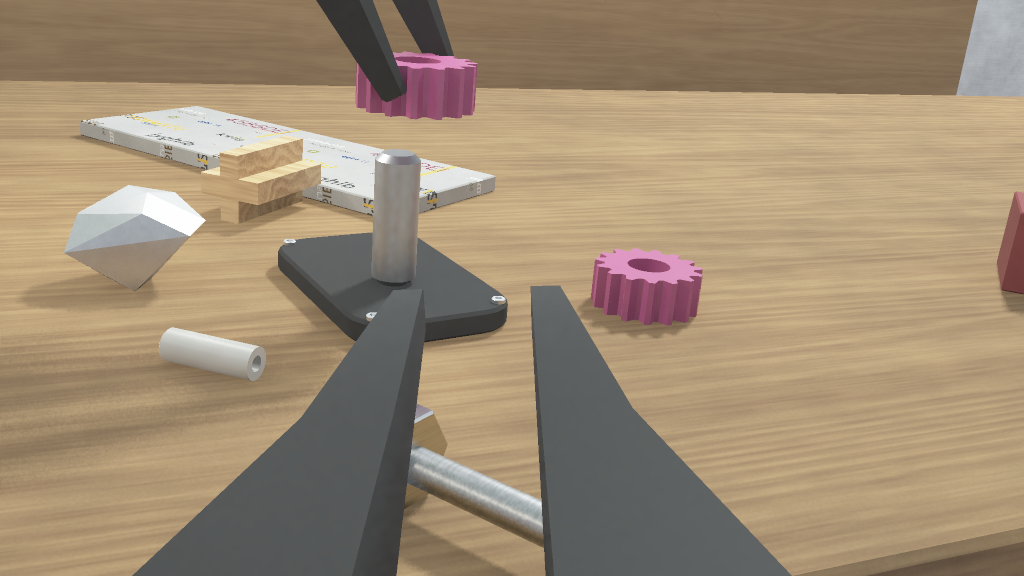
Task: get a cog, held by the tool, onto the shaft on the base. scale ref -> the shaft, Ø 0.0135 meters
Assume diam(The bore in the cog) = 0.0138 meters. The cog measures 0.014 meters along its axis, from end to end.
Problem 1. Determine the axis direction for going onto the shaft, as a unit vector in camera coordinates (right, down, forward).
[-0.08, 0.94, 0.34]
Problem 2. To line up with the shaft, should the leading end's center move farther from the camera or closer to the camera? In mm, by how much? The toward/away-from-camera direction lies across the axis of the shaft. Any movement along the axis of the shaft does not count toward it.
2.3 mm closer
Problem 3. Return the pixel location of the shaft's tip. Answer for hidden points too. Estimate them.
(398,152)
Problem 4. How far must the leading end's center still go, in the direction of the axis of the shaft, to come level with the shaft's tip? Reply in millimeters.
13.0 mm
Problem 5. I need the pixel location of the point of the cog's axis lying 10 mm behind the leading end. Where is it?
(416,73)
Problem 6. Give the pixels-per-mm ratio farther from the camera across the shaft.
0.8
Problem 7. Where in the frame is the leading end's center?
(415,107)
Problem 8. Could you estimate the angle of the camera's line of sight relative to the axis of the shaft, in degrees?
77
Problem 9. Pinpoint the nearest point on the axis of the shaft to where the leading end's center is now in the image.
(400,108)
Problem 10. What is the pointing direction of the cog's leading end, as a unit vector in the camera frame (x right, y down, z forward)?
[-0.08, 0.94, 0.34]
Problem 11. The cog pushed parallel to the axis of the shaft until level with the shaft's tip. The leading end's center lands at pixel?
(413,151)
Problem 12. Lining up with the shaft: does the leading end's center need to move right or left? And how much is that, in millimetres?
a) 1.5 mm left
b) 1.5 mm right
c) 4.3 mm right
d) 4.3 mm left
d
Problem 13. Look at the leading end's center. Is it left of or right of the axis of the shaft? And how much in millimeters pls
4.3 mm right
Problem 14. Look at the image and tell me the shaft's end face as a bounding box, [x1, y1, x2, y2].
[382, 149, 414, 156]
